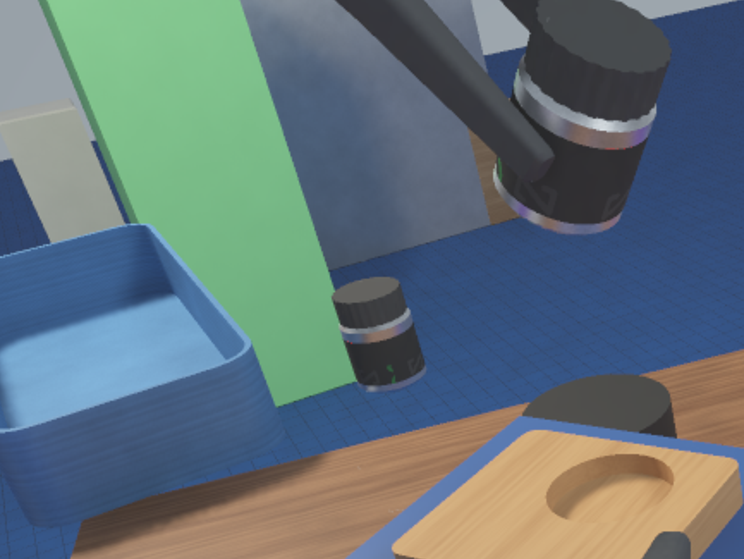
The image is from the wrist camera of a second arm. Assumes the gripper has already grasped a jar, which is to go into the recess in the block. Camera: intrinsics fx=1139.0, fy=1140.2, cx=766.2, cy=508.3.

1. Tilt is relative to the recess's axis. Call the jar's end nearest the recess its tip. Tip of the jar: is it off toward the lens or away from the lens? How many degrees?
Away from the lens, 22°
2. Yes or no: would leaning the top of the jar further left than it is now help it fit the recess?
yes
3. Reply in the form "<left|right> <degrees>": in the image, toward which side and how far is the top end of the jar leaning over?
right 22
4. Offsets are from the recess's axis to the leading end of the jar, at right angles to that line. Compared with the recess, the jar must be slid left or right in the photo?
Left
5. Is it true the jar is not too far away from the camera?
No
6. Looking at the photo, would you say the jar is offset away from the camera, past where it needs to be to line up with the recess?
Yes
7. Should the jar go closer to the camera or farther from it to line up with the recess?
Closer
